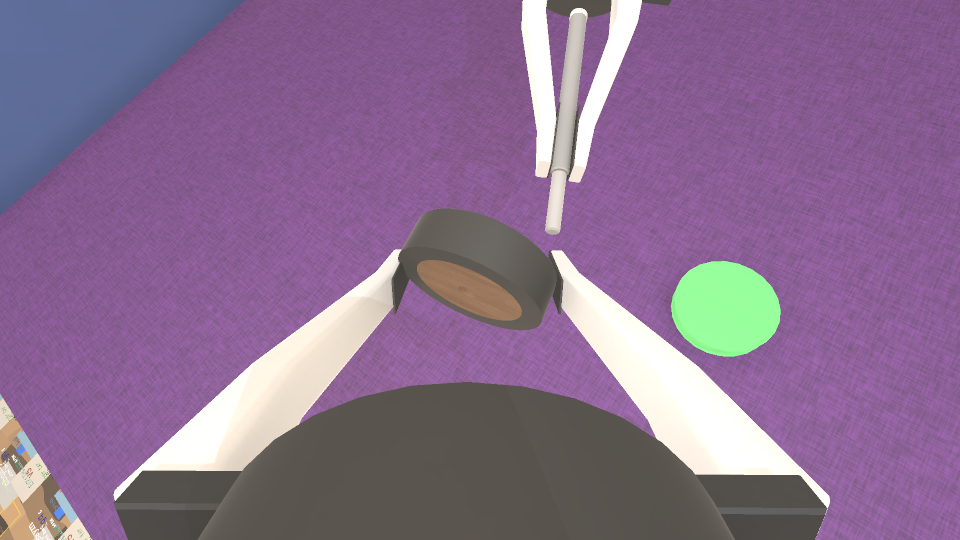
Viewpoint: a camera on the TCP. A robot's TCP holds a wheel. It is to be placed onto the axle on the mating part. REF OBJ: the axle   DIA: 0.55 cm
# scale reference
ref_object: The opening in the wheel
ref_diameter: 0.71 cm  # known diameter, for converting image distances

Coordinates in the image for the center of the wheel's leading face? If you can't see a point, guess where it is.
(486, 254)
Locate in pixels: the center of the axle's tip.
(552, 232)
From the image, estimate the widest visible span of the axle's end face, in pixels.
12 px
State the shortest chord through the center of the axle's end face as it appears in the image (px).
5 px
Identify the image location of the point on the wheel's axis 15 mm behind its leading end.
(468, 292)
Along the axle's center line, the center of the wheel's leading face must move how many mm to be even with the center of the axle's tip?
15.9 mm
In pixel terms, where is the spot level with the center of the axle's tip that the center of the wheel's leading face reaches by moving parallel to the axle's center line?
(493, 213)
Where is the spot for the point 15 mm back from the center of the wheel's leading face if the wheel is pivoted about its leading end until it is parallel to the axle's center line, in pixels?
(479, 296)
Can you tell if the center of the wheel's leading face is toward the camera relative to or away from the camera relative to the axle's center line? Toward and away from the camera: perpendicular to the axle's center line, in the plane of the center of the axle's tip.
toward
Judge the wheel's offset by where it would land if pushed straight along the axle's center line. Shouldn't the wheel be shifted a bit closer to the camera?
No
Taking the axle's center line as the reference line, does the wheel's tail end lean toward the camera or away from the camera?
toward
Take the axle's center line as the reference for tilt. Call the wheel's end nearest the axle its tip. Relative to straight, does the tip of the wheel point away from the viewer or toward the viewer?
away
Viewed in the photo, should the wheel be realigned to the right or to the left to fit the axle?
Right
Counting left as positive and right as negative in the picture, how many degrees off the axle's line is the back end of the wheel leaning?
14.1°
